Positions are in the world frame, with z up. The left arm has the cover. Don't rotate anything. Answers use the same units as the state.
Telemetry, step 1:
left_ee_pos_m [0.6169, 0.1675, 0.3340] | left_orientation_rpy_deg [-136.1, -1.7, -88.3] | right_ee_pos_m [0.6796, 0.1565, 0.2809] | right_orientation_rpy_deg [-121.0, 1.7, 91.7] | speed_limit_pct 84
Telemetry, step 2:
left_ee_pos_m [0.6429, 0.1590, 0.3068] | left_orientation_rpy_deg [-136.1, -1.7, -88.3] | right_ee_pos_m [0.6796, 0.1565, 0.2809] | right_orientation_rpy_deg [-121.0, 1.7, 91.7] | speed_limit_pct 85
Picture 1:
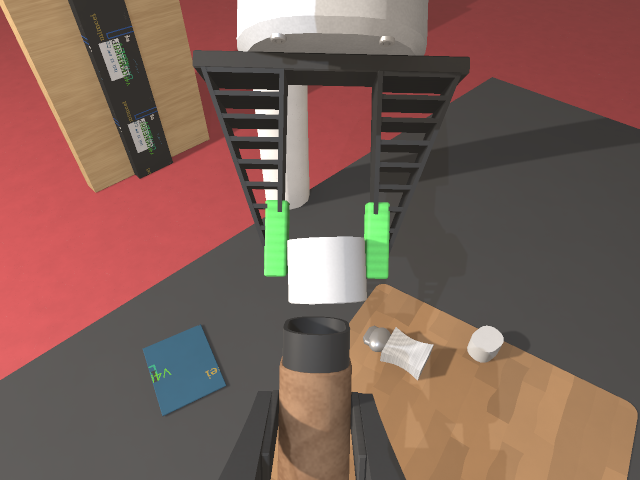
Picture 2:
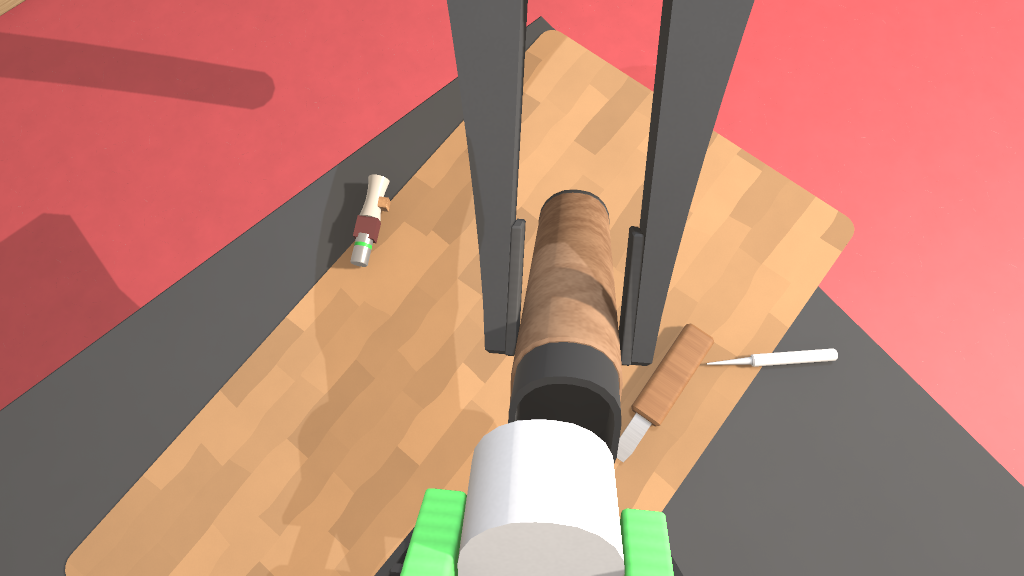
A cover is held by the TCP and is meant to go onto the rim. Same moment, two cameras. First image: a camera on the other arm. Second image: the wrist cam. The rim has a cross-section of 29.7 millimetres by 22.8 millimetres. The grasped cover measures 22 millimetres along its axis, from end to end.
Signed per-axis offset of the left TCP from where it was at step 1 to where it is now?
[0.0260, -0.0085, -0.0272]
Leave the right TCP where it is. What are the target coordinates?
[0.6796, 0.1565, 0.2809]
